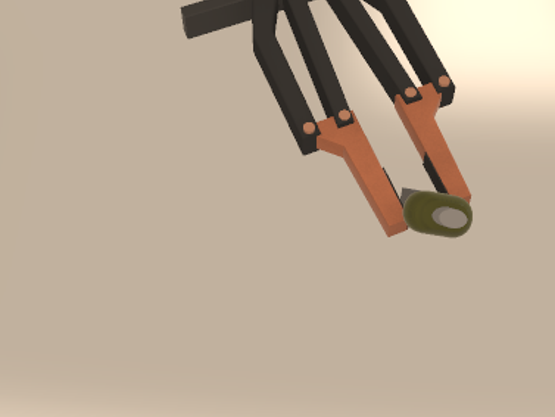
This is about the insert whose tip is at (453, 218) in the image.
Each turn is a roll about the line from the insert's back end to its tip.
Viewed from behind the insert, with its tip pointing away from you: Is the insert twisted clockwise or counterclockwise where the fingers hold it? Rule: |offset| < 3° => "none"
Counterclockwise

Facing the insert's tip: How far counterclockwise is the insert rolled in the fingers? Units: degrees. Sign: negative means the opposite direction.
-29

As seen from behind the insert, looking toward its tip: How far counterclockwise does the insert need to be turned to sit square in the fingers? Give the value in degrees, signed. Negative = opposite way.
-29
